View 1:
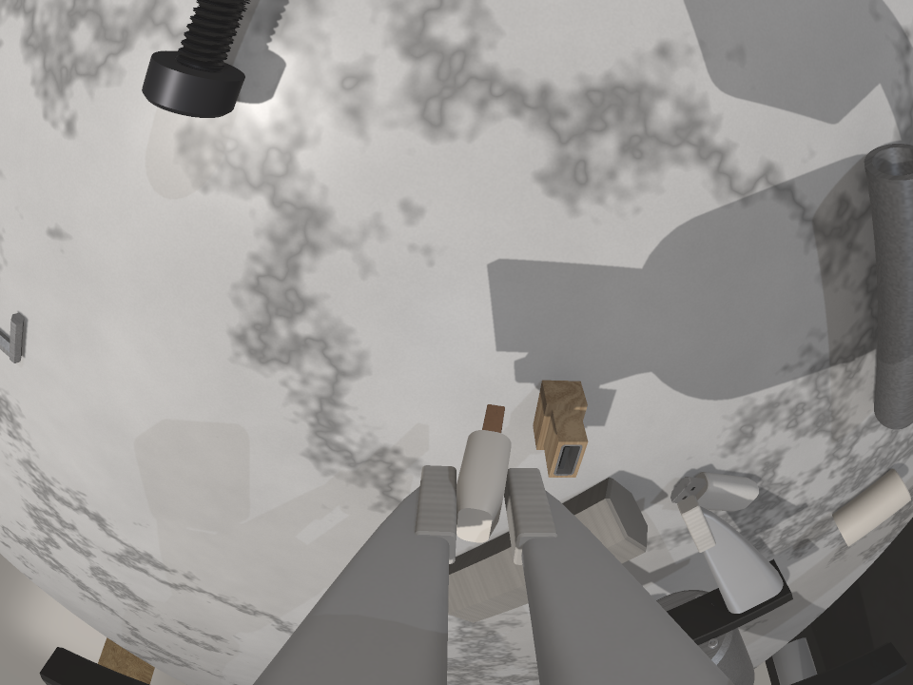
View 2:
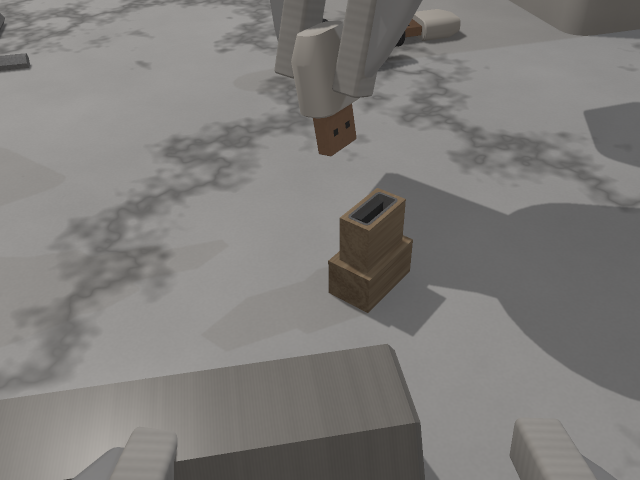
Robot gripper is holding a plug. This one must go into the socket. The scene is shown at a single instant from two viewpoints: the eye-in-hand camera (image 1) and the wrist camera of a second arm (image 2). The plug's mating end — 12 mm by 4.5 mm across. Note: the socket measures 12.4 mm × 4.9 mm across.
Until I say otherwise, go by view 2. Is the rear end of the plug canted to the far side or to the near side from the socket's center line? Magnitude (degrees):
6° to the far side
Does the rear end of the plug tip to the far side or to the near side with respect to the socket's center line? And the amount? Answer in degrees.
6° to the far side
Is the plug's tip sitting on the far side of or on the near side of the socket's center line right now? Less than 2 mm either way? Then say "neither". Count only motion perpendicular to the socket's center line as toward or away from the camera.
Far side
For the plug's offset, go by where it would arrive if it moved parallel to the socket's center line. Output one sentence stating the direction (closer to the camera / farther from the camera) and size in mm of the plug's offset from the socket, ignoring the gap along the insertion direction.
The plug is 26.8 mm farther from the camera.
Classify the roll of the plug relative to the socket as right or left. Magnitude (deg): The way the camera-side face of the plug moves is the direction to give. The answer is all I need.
0°
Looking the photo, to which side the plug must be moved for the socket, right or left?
Right
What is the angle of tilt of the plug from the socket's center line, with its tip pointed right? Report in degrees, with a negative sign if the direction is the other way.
8
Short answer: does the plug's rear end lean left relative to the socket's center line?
Yes
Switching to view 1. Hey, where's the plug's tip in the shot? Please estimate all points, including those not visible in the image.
(494, 421)
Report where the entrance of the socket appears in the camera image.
(567, 460)
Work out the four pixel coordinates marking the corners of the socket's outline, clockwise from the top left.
(563, 446), (580, 446), (571, 473), (555, 474)
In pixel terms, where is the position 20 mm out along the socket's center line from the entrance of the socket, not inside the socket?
(578, 518)
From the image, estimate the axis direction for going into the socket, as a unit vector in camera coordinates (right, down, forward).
[0.01, -0.58, 0.82]
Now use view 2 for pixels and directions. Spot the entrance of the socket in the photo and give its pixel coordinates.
(373, 208)
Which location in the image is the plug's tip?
(338, 146)
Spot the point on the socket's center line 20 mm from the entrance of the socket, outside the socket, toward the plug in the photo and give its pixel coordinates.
(376, 134)
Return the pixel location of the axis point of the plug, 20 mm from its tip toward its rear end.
(327, 75)
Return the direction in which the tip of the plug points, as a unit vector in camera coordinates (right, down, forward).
[0.16, 0.83, 0.53]
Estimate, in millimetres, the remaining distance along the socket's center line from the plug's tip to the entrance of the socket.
1.5 mm
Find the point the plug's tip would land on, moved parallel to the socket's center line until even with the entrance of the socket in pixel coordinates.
(338, 151)
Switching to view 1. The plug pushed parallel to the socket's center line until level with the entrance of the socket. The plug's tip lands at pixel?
(493, 417)
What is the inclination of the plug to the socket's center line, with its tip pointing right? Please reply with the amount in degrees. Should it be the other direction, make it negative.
10
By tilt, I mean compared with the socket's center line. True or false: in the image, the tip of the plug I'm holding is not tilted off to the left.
True
